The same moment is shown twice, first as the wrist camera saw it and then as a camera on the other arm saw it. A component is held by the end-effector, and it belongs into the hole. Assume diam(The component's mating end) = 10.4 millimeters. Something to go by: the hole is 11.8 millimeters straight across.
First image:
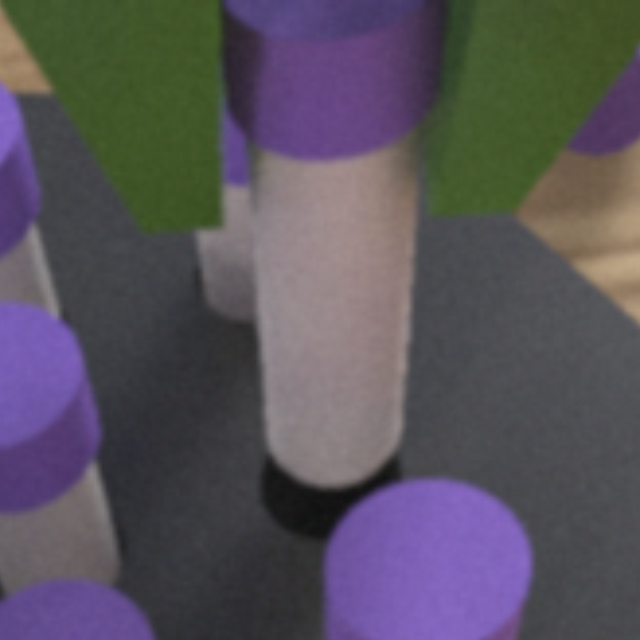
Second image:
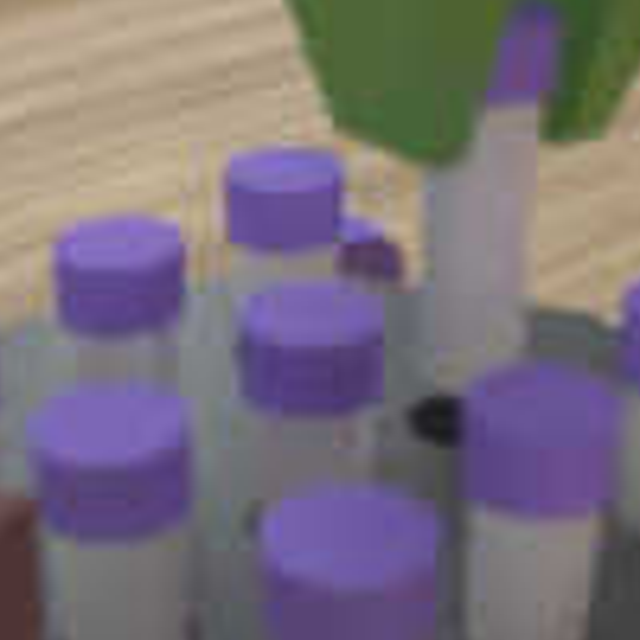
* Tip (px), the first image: (333, 436)
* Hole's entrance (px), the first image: (329, 479)
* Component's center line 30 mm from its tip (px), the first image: (332, 89)
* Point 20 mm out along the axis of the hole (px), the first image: (327, 292)
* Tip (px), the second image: (468, 374)
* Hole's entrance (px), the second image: (463, 419)
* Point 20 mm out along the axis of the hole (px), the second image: (473, 239)
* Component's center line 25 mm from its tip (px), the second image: (482, 139)
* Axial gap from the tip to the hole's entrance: 5.2 mm
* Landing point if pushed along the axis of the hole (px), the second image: (465, 418)
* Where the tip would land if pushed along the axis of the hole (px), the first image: (334, 478)

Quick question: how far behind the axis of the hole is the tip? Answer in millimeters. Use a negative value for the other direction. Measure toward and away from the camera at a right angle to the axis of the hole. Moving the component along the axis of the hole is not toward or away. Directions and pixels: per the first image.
0.1

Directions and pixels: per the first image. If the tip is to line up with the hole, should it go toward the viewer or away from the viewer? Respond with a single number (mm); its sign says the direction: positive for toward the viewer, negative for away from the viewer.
0.1

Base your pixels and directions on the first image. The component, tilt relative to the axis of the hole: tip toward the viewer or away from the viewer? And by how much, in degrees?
Away, 0.2°

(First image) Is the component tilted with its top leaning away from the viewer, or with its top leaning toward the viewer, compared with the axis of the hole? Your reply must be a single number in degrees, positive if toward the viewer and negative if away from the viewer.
0.2
